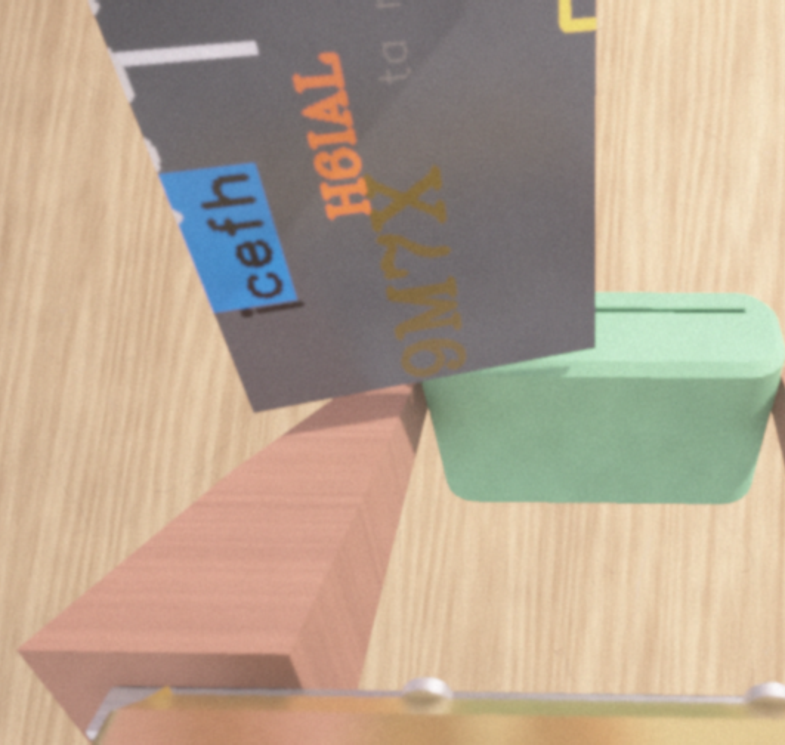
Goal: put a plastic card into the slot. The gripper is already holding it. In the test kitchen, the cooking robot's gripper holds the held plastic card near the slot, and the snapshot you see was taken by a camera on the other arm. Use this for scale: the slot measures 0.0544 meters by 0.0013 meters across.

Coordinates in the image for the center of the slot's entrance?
(596, 309)
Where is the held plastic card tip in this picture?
(433, 378)
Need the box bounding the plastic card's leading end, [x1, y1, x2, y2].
[263, 347, 587, 412]
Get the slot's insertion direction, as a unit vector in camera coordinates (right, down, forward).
[0.01, 0.70, 0.71]
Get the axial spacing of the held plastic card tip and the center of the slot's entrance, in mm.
4.4 mm
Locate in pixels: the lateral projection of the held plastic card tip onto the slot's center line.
(596, 290)
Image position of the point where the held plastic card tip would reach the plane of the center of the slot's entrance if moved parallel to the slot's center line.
(437, 397)
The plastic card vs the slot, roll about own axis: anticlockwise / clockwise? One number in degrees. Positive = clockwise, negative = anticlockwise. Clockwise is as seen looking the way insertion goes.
-18.0
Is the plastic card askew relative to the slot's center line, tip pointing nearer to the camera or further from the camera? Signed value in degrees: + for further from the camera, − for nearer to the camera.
-6.3
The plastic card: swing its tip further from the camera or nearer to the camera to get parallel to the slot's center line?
Further
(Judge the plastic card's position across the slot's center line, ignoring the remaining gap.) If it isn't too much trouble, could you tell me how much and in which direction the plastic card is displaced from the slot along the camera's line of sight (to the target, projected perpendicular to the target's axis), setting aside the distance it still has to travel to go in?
18.2 mm toward the camera
